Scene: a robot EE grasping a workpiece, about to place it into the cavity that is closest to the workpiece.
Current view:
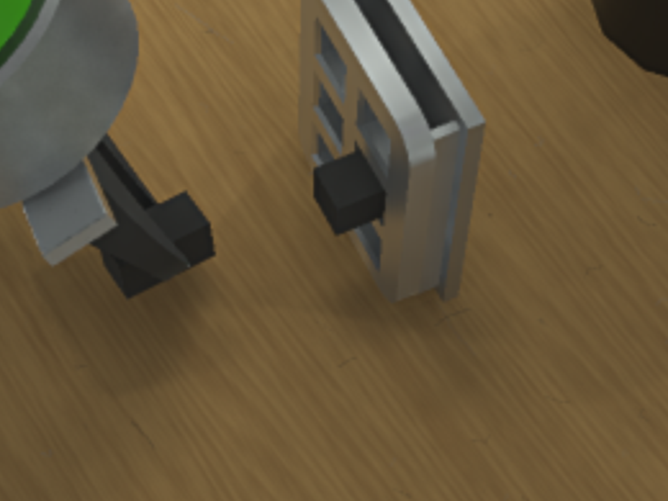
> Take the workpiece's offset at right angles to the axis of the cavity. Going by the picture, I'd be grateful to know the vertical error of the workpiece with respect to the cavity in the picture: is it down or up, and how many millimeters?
Down, 2.9 mm
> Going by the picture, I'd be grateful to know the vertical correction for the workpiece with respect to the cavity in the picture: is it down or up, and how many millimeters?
Up, 2.9 mm
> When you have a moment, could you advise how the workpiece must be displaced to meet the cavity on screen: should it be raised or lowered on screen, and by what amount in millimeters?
Raised, 2.9 mm
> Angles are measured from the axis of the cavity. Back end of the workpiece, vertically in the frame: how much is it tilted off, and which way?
4°, down
